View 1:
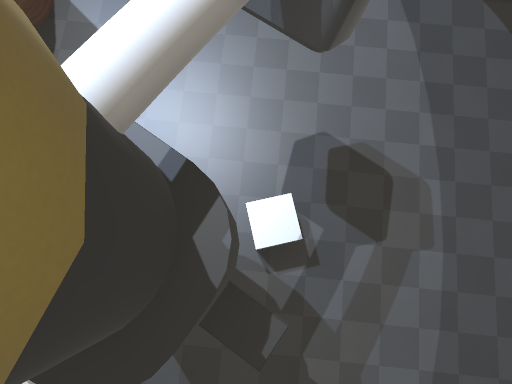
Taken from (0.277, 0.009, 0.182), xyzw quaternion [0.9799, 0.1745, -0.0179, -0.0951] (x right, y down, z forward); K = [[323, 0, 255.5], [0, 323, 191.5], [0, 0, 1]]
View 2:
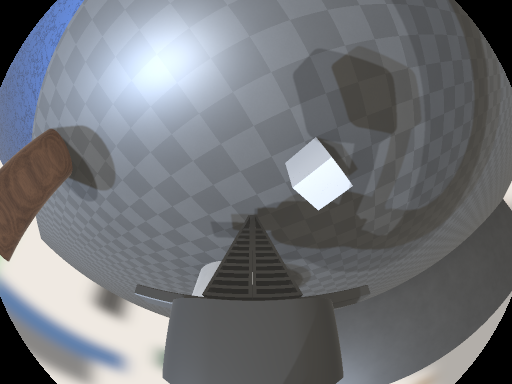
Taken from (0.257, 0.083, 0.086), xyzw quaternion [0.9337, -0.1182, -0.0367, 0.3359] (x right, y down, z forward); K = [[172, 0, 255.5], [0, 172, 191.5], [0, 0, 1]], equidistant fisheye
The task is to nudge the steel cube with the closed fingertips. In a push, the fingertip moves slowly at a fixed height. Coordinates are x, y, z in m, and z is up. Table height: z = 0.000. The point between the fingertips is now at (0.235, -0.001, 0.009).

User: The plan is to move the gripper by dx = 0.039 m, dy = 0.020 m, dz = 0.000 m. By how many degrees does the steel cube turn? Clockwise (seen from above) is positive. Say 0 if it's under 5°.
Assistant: -27
